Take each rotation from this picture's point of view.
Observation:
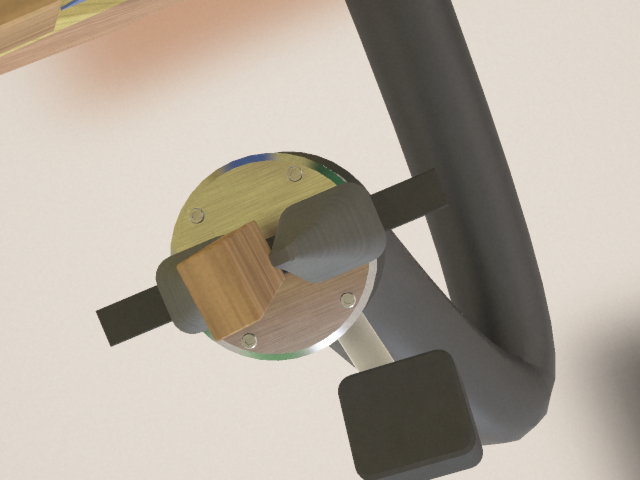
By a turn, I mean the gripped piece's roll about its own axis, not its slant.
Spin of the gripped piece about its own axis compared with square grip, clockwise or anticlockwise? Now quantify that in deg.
anticlockwise, 5°
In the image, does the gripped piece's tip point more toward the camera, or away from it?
toward
